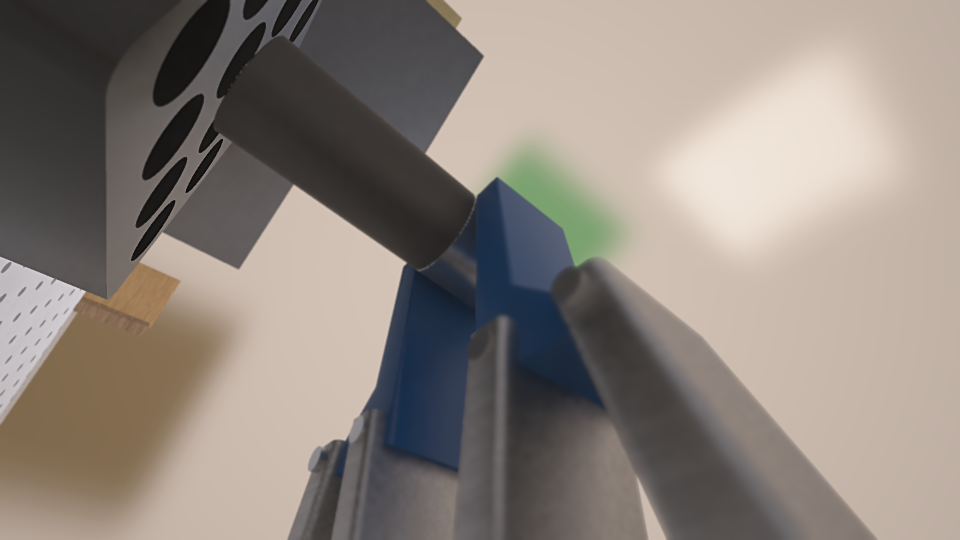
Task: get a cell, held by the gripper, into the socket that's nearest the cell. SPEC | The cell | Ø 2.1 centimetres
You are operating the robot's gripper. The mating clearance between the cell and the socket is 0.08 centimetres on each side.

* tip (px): [249, 82]
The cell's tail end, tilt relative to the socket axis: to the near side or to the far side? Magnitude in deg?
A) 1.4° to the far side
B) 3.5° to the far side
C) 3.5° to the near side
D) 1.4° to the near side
C
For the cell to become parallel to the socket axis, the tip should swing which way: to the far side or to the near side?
near side
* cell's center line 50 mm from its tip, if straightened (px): [462, 229]
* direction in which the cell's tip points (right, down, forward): [-0.74, -0.55, -0.40]
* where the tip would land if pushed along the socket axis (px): [197, 47]
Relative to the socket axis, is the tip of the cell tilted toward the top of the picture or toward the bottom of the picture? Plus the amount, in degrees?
up, 3.2°
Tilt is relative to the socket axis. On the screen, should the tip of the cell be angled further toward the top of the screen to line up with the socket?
No
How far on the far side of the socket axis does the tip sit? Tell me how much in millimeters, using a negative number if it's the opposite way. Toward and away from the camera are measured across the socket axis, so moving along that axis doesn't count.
0.5
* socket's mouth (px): [193, 51]
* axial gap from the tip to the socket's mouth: 9.0 mm
